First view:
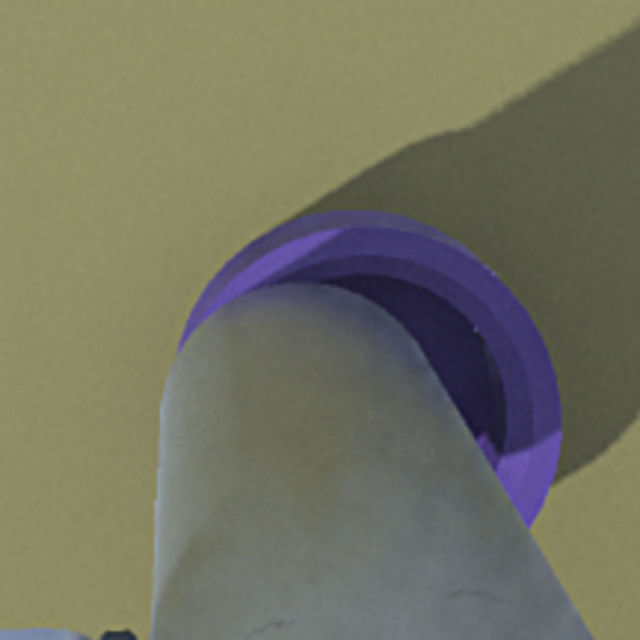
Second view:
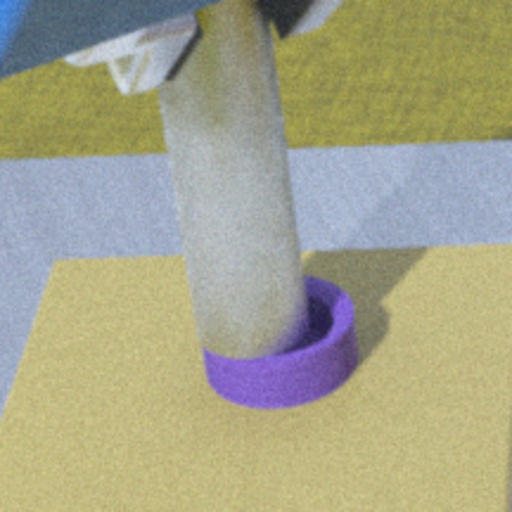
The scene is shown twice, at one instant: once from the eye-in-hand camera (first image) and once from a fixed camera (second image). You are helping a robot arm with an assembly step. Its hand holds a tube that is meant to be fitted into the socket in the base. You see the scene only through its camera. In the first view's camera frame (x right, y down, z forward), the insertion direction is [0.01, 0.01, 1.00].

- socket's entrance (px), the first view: (366, 421)
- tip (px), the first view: (300, 423)
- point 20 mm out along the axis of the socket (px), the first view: (392, 487)
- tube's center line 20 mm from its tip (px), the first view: (317, 488)
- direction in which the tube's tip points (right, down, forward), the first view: [0.01, 0.01, 1.00]
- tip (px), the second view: (253, 326)
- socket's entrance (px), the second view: (276, 317)
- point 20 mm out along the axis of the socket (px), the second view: (264, 232)
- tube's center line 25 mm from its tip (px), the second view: (237, 219)
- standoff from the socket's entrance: 0.1 mm
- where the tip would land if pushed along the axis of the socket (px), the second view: (253, 327)
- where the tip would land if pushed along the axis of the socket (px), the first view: (300, 422)
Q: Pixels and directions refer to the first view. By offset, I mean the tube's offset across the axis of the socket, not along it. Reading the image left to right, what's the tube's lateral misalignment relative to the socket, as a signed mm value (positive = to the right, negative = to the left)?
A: -5.2 mm
